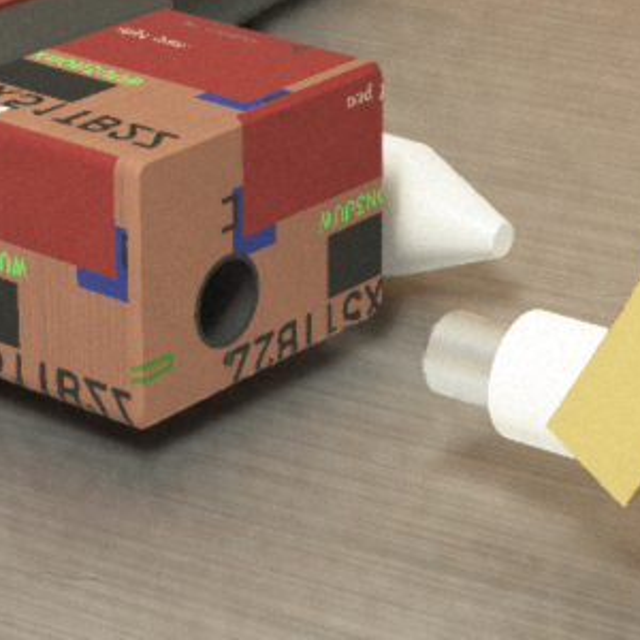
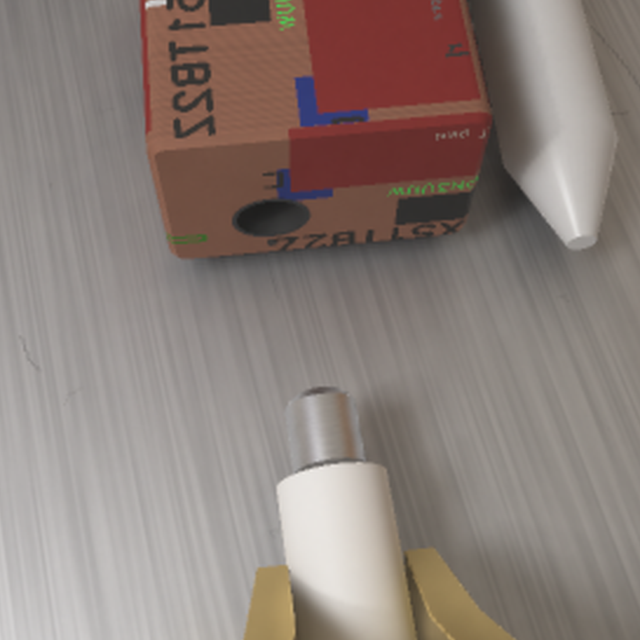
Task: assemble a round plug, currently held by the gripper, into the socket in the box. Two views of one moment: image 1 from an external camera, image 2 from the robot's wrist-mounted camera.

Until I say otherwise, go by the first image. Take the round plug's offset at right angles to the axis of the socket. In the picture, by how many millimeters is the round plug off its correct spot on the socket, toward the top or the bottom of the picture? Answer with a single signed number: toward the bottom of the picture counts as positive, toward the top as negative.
-2.7 mm
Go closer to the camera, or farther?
Closer.
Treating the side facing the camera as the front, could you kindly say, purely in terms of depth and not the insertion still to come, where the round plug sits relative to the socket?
Behind it
